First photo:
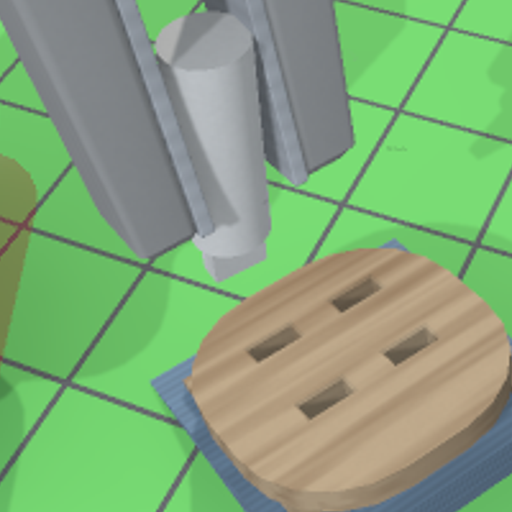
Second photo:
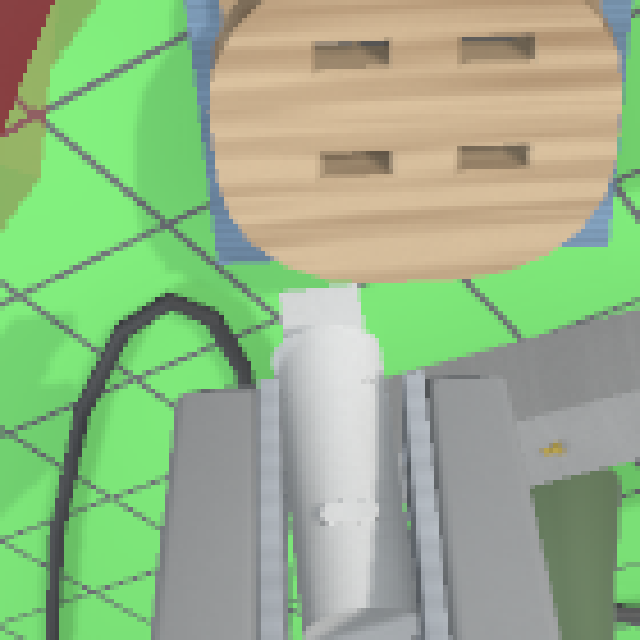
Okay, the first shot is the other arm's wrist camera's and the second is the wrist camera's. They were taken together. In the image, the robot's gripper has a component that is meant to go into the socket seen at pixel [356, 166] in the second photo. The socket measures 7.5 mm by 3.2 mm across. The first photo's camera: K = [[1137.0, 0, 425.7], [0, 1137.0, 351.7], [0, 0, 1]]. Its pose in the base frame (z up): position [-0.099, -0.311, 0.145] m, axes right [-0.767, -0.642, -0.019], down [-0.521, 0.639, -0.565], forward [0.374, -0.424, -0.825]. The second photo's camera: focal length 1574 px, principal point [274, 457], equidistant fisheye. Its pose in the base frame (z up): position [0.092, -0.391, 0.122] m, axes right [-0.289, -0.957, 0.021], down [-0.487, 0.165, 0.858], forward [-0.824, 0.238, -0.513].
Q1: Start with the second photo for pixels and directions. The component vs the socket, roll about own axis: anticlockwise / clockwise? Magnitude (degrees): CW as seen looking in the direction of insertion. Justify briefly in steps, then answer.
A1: Across its tip, its midline runs from [279, 301] to [357, 292]
Matched to the socket, that would run from [279, 301] to [357, 292]
So it's rolled about 0°
Answer: 0°
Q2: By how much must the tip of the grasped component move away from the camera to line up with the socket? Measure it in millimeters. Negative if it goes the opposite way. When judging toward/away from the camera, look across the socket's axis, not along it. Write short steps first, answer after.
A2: The second photo: tip at [318, 296], socket at [356, 166]
The first photo: tip at [236, 264], socket at [325, 397]
Let g be the gap along the axis, d the offset away from the second photo's camera, and s the offset to the right in the second photo
s ≈ -4.5 mm
In the second photo it looks 11.8 mm out along the axis: 0.63 g + 0.78 d + 0.02 s = 11.8
In the first photo it looks 19.0 mm out along the axis: 0.66 g - 0.7 d + 0.27 s = 19.0
Solving: g = 25.2 mm, d = -5.1 mm
Answer: 5.1
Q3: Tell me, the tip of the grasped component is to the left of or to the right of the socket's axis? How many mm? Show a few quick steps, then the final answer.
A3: Tip at [318, 296], socket at [356, 166]
Gap along the axis ≈ 25.1 mm
Pushed straight in, it lands at [311, 131]
Its miss has a component of 43.1 px to the left
Scale that way ≈ 9.5 px/mm
Offset = 43.1 / 9.5 = 4.5 mm
Answer: Left, 4.5 mm
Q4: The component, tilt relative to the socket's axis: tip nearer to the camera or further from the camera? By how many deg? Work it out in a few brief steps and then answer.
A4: If it were straight, the component would be seen about 44° from end-on
It's seen about 53° from end-on
Its rear end leans 53 - 44 = 9° further from the camera, so its tip points nearer to the camera
Answer: Nearer, 9°
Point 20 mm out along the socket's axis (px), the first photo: [296, 296]
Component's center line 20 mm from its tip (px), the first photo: [219, 144]
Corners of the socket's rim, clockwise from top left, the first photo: [297, 404], [341, 377], [354, 389], [309, 418]
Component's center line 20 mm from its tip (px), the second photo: [343, 482]
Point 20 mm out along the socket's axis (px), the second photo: [366, 295]
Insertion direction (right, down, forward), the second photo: [-0.01, -0.76, 0.65]
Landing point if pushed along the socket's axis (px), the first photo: [279, 393]
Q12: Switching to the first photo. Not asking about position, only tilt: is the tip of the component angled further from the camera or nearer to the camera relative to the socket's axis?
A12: Further
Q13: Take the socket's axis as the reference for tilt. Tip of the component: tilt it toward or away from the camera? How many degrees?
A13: Toward, 8°
